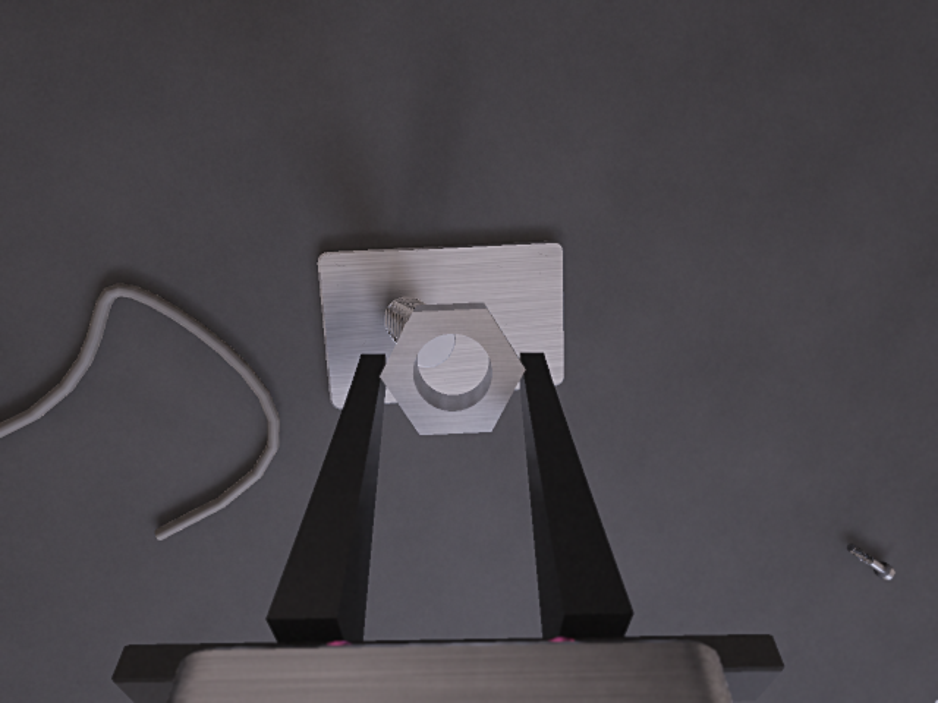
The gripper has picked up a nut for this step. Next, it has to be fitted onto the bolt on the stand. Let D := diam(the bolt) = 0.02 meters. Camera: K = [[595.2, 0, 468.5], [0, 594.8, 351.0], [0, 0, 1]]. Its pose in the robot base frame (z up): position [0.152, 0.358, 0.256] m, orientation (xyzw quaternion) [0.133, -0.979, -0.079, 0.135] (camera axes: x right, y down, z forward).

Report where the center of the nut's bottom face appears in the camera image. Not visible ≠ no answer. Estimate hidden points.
[453, 360]
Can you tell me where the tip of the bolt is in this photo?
[428, 340]
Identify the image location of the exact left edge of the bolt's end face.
[402, 341]
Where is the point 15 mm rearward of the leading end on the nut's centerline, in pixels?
[452, 371]
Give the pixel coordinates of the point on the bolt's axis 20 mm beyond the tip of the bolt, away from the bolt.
[439, 351]
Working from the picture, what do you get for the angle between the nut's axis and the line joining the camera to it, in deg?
11°
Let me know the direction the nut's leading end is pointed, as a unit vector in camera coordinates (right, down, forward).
[-0.02, -0.18, 0.98]
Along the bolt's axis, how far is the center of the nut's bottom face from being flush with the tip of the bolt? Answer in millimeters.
Can't tell exactly when looking along the axis: probably 23 to 45 mm. A look from the side would settle it.
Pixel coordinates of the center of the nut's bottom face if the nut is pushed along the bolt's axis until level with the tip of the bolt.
[429, 337]
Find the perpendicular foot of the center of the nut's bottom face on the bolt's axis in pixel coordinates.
[452, 363]
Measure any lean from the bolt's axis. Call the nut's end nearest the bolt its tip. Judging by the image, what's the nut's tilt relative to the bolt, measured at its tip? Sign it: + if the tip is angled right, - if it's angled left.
13°
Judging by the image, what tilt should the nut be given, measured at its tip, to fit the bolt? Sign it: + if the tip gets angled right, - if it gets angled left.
-13°
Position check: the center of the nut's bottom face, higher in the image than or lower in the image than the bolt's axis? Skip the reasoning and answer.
higher
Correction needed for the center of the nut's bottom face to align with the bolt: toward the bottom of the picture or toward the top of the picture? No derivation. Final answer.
down
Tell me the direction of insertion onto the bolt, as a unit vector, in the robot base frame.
[0.00, 0.00, -1.00]
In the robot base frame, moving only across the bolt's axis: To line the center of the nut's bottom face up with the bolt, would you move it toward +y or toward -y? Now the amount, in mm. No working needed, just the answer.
+y, 1 mm
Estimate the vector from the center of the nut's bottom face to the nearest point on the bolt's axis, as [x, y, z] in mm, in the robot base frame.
[0.1, 0.9, 0.0]
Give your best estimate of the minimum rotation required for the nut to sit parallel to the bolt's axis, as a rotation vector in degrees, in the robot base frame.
[3, -13, 0]
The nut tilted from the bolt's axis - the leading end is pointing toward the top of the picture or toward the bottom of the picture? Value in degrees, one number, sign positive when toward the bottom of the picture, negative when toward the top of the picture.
1
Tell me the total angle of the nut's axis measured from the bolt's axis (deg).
13°
